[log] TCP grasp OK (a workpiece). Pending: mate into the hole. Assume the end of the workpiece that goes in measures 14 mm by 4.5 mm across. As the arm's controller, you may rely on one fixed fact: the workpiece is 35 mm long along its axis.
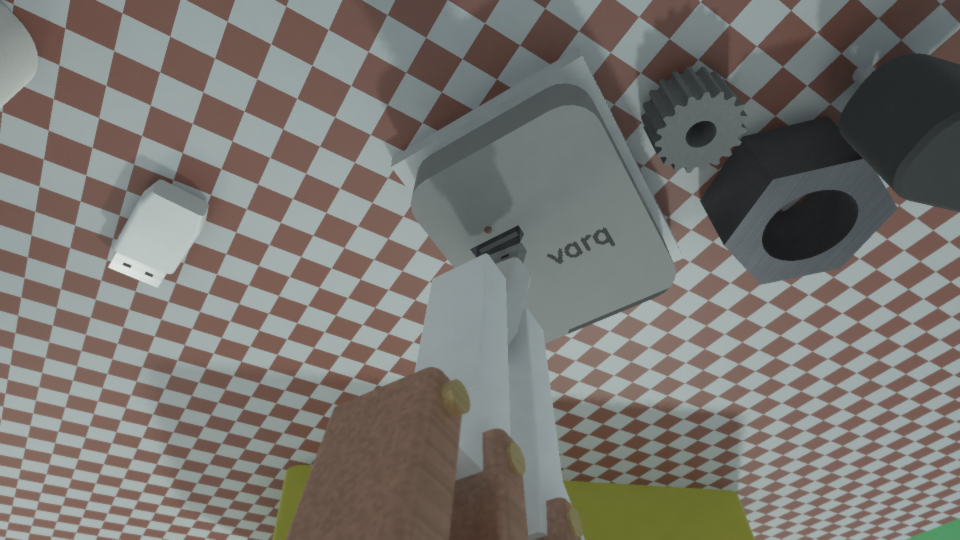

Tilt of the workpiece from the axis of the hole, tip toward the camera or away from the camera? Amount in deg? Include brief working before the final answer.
Tip at (501, 258)
10 mm back along its center line: (494, 280)
If it were straight, that would be at (502, 283)
The difference has a component of 2.0 px toward the camera
At about 3.3 px/mm, that's 2.0 / 3.3 = 0.6 mm
Its back end leans asin(0.6 / 10) = 3° that way, so its tip points away from the camera
Answer: 3 degrees away
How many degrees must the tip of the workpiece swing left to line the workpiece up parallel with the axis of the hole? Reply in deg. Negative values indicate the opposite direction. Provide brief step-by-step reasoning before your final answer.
Tip at (501, 258)
10 mm back along its center line: (494, 280)
If it were straight, that would be at (502, 283)
The difference has a component of 8.1 px left
At about 4.2 px/mm, that's 8.1 / 4.2 = 1.9 mm
Its back end leans asin(1.9 / 10) = 11° that way, so its tip points right
Answer: 11
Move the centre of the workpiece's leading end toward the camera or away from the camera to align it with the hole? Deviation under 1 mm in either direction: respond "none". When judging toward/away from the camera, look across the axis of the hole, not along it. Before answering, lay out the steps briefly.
Tip at (501, 258), hole at (498, 244)
Gap along the axis ≈ 5.6 mm
Pushed straight in, it lands at (501, 246)
Its miss has a component of 1.8 px away from the camera
Scale that way ≈ 3.18 px/mm
Offset = 1.8 / 3.18 = 0.6 mm
Answer: none
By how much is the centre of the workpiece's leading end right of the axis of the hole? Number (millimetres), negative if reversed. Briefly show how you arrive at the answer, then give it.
Tip at (501, 258), hole at (498, 244)
Gap along the axis ≈ 5.6 mm
Pushed straight in, it lands at (501, 246)
Its miss has a component of 2.9 px right
Scale that way ≈ 3.86 px/mm
Offset = 2.9 / 3.86 = 0.8 mm
Answer: 0.8
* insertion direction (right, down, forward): [0.02, -0.60, 0.80]
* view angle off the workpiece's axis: 34 degrees
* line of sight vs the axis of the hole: 34 degrees
